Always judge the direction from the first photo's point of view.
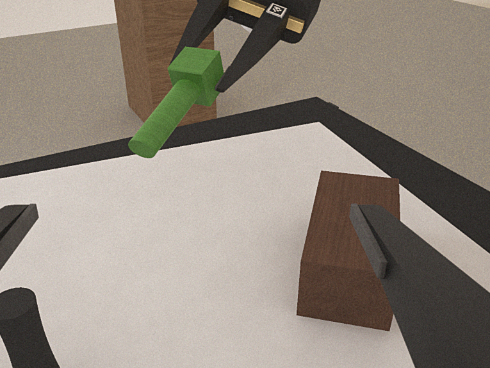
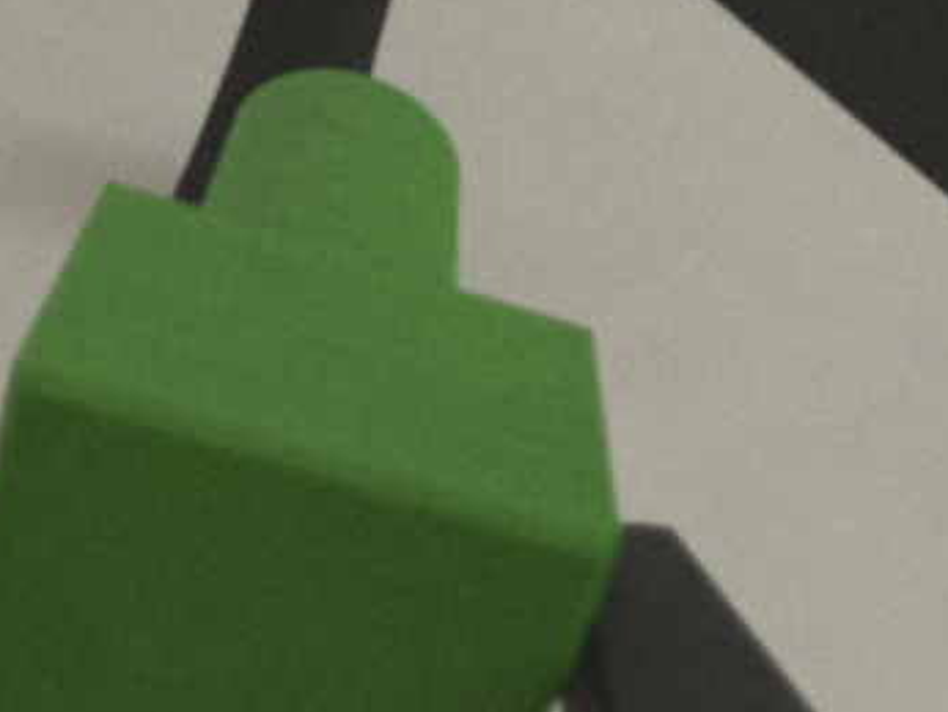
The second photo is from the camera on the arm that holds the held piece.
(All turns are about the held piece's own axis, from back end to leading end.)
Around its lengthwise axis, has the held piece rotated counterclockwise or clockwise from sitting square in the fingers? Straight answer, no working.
Counterclockwise
